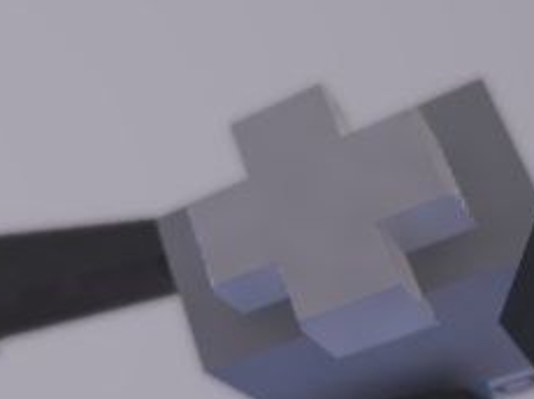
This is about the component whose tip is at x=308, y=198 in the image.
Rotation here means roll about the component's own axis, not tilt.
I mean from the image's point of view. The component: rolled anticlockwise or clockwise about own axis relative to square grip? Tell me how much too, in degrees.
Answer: 8° anticlockwise

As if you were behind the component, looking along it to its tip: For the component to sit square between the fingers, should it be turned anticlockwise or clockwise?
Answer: Anticlockwise
